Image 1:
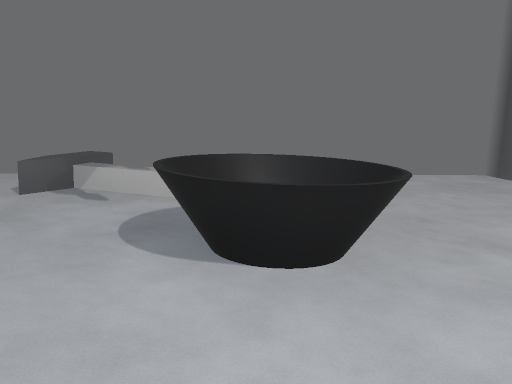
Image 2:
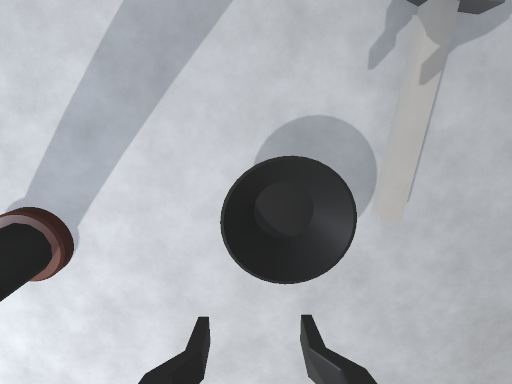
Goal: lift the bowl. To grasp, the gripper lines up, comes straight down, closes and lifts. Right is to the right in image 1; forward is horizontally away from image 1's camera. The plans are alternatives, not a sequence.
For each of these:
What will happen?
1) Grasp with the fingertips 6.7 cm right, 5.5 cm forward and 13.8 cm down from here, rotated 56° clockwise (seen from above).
The fingers miss it, and close on air.
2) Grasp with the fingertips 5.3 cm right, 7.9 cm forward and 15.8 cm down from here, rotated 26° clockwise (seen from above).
It swings in the fingers, since they grip too far from its center of mass.
